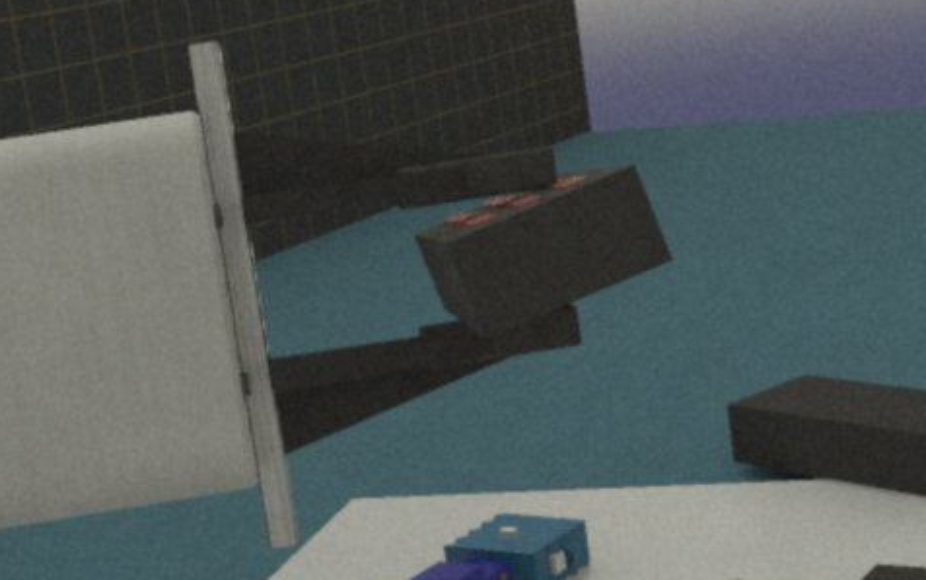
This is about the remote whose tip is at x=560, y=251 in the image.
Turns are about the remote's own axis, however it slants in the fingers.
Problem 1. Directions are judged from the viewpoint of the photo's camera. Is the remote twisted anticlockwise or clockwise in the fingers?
anticlockwise

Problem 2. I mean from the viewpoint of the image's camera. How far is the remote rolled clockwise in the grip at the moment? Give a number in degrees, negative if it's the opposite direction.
-14

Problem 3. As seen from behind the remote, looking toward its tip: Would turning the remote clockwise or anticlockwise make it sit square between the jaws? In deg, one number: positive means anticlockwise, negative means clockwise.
14
